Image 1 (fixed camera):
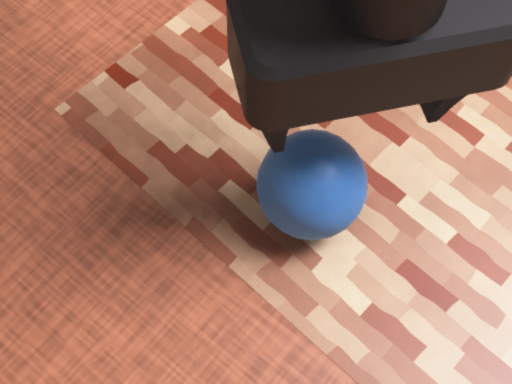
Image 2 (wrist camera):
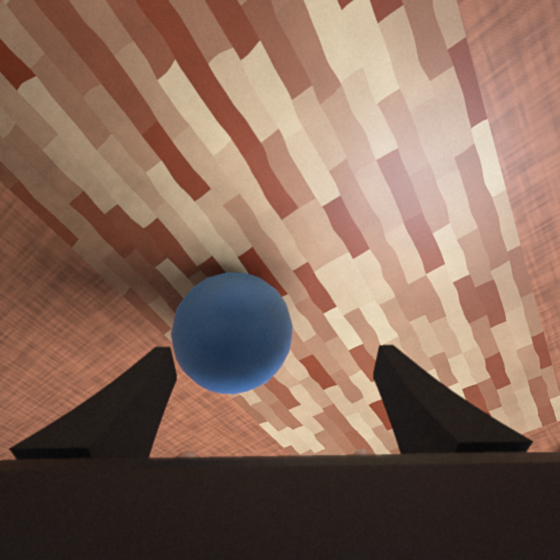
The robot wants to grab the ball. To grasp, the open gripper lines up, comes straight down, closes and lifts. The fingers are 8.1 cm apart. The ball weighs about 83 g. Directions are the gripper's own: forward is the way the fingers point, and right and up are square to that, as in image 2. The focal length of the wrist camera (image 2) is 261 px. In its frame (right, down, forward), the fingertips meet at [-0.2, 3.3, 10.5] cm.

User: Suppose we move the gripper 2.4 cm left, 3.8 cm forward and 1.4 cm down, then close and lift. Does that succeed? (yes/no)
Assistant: yes
